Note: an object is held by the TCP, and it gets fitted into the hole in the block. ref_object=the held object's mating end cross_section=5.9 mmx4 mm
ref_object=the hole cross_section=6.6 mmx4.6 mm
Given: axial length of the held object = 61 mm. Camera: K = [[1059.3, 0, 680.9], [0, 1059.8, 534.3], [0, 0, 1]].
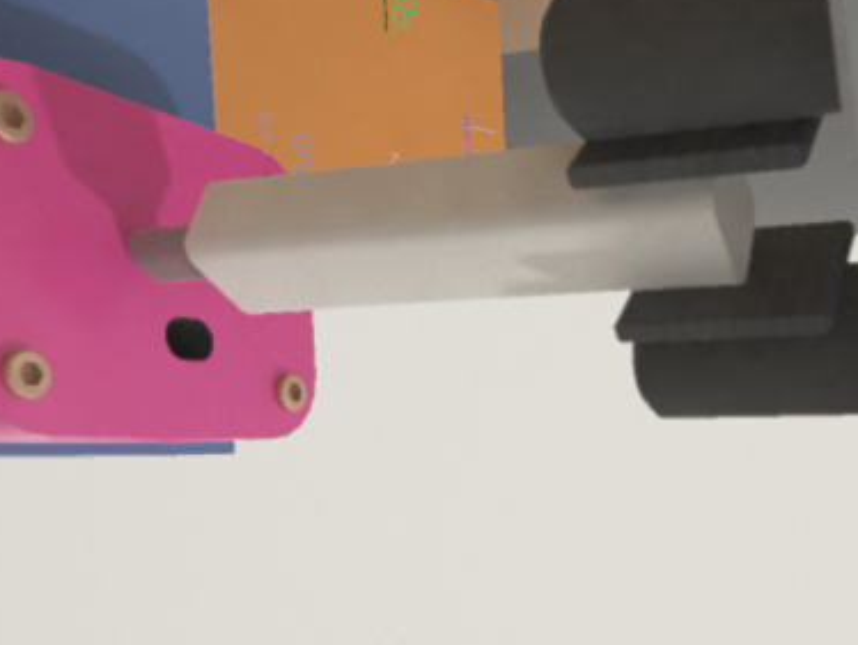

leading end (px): [150, 256]
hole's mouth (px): [190, 339]
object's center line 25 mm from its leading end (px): [360, 238]
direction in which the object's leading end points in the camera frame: [-0.95, -0.02, 0.32]
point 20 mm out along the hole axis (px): [344, 325]
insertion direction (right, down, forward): [-0.93, 0.00, 0.36]

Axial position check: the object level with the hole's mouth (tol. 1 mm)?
yes
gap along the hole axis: 0.3 mm
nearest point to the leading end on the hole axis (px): [191, 339]
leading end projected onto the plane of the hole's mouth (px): [148, 256]

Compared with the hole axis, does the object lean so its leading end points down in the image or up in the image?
up

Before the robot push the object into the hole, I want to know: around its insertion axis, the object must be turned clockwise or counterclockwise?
Counterclockwise

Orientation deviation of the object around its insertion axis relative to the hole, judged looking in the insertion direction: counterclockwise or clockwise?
clockwise

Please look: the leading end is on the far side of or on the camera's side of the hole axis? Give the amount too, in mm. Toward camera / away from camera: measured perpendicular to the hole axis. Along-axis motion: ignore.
2.9 mm to the camera's side

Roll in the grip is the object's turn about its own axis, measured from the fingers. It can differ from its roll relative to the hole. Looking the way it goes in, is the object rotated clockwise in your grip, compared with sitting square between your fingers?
No

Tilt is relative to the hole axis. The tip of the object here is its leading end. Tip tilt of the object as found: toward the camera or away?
As found, the tip is tilted 2° toward the camera.

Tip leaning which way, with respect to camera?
Toward the camera.
